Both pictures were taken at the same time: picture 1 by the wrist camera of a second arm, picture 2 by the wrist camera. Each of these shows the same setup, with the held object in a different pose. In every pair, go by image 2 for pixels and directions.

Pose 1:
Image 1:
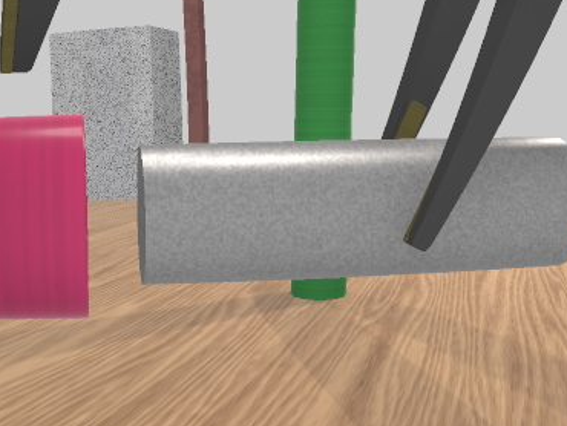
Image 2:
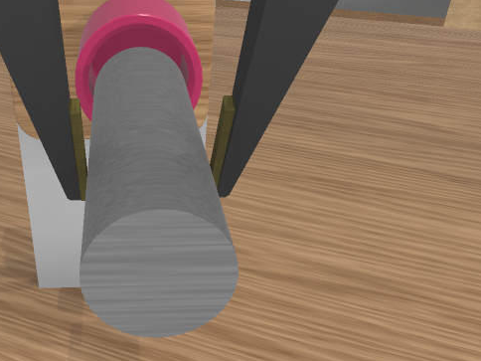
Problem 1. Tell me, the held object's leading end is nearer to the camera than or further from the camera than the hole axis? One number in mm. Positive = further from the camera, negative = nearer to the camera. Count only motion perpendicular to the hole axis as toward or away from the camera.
0
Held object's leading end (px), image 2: (140,94)
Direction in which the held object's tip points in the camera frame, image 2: [-0.02, -0.60, 0.80]
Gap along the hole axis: 12 mm

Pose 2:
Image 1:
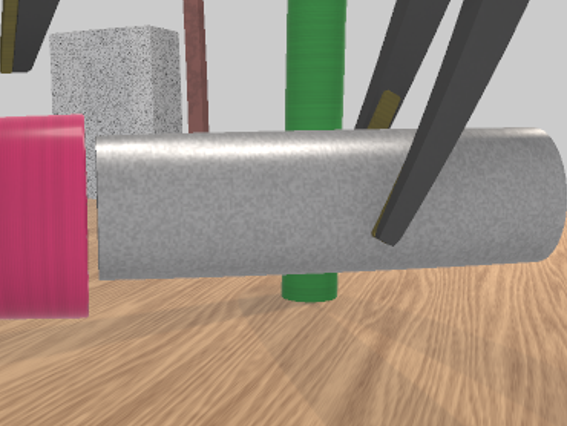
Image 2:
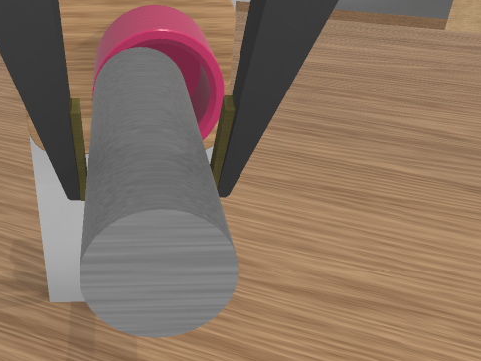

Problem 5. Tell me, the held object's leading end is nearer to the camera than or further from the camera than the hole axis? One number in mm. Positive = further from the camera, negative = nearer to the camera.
-3
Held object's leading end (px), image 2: (140,94)
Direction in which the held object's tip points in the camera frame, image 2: [-0.02, -0.60, 0.80]
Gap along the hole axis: 2 mm

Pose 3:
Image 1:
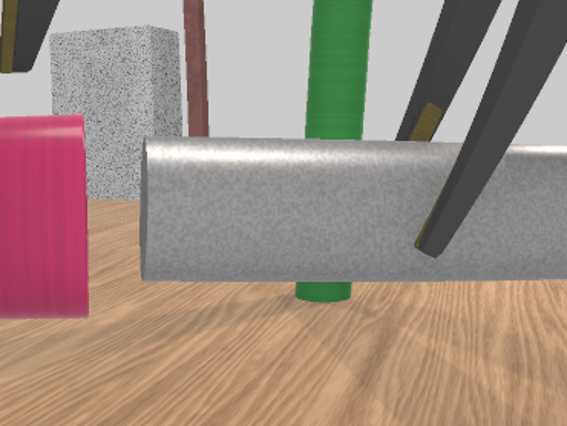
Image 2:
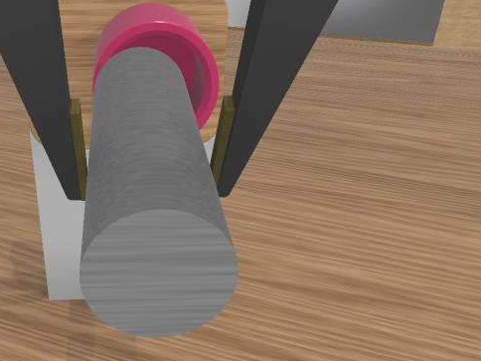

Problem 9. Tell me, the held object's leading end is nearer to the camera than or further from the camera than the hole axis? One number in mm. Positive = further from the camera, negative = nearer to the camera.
-3
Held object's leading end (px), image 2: (140,94)
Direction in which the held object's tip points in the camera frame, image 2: [-0.02, -0.60, 0.80]
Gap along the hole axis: 12 mm
